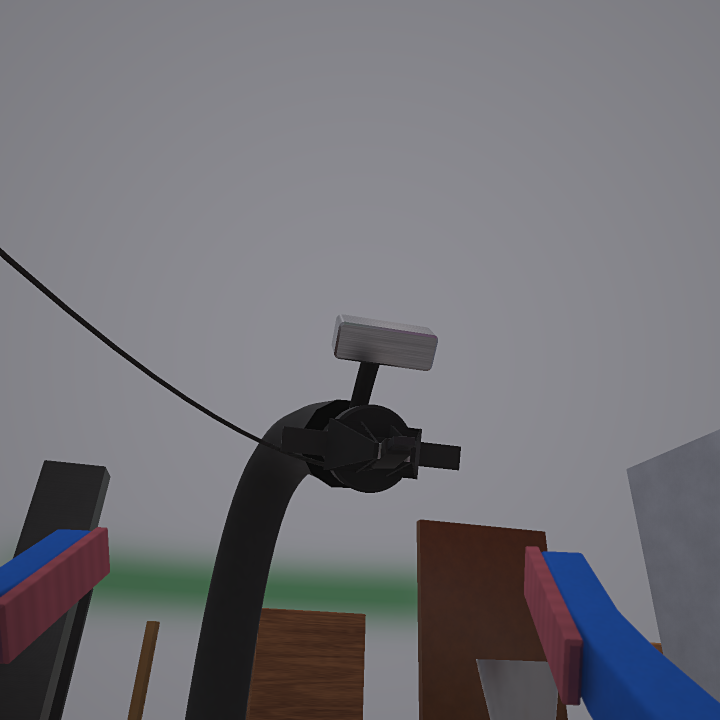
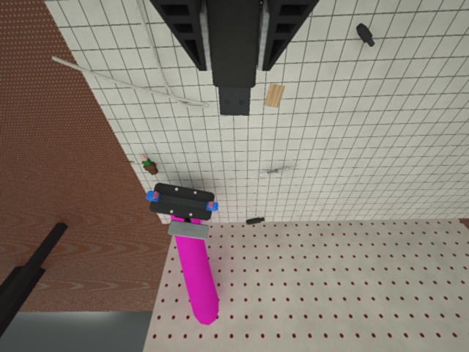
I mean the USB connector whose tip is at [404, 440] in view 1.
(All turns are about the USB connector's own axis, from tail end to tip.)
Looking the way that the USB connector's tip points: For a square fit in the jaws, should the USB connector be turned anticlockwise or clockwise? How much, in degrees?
5° anticlockwise
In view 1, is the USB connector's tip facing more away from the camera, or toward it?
Toward
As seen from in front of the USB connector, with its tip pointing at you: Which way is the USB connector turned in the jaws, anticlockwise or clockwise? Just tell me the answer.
Anticlockwise
